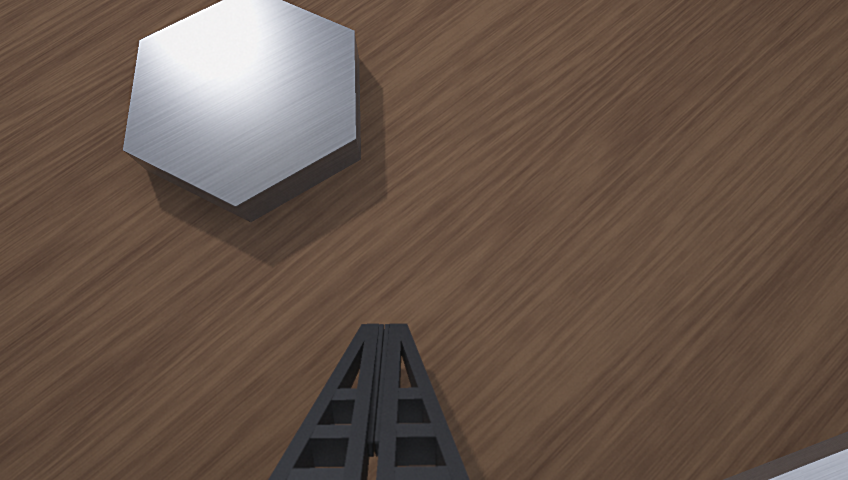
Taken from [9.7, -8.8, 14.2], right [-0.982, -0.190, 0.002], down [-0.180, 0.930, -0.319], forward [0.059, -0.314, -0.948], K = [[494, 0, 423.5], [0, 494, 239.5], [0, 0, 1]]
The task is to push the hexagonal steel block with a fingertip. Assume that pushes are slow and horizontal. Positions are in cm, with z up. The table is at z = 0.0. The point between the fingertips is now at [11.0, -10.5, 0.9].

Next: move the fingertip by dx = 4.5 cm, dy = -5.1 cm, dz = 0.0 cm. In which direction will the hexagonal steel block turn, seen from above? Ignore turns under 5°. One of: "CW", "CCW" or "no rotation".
no rotation

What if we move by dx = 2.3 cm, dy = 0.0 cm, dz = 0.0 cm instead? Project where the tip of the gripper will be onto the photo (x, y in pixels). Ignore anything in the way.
[303, 314]
